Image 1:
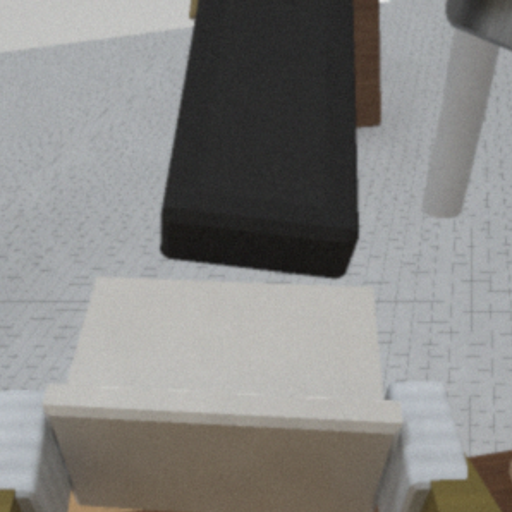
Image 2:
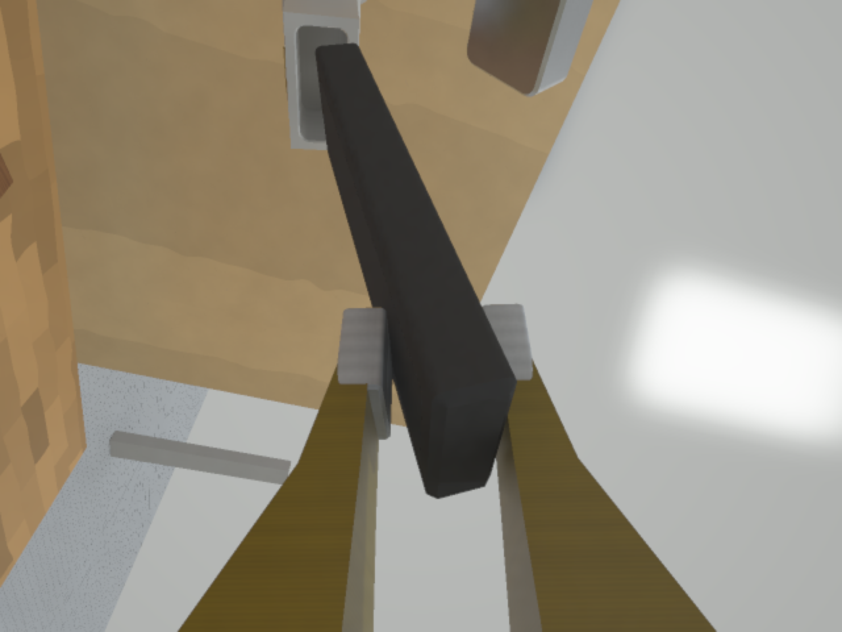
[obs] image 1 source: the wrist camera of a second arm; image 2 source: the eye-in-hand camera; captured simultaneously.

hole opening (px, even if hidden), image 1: (233, 331)
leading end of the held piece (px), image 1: (256, 251)
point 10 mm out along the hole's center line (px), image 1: (237, 284)
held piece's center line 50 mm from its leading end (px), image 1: (271, 47)
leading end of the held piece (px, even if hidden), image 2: (341, 101)
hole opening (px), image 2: (322, 89)
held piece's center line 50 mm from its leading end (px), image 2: (386, 224)
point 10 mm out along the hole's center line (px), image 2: (322, 107)
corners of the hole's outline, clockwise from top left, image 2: (295, 25), (347, 29), (344, 142), (300, 140)
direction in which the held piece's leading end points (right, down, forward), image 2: [-0.27, -0.73, 0.63]
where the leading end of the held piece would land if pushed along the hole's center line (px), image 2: (340, 80)
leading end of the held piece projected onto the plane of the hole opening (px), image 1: (252, 307)
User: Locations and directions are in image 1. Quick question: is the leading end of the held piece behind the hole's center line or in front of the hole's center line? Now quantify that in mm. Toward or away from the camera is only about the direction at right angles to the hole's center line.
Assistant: in front, 4.9 mm
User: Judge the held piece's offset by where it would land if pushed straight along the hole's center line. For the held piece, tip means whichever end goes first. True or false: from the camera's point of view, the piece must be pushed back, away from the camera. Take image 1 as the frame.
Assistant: True
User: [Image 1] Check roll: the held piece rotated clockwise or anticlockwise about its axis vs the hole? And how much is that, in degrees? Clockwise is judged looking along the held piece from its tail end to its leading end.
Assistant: anticlockwise, 6.3°
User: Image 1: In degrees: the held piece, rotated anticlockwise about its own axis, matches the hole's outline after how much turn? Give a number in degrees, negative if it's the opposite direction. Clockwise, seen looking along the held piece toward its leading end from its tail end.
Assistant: -6.3
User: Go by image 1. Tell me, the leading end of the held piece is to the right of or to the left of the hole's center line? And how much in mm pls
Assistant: right, 2.4 mm
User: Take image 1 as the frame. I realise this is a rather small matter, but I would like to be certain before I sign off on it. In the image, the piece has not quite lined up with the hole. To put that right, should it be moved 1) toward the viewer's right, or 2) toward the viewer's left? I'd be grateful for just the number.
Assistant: 2
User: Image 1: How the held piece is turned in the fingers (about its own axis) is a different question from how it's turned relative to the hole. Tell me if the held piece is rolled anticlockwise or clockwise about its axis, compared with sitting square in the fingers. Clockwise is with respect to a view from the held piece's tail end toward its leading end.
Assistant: clockwise
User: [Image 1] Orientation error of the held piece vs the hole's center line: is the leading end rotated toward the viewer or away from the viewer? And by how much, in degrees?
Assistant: away, 8.2°
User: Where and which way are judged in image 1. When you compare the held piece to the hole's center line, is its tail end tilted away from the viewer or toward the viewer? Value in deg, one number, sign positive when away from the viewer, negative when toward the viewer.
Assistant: -8.2
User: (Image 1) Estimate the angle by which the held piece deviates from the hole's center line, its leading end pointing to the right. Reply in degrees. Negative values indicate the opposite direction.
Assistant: -0.1
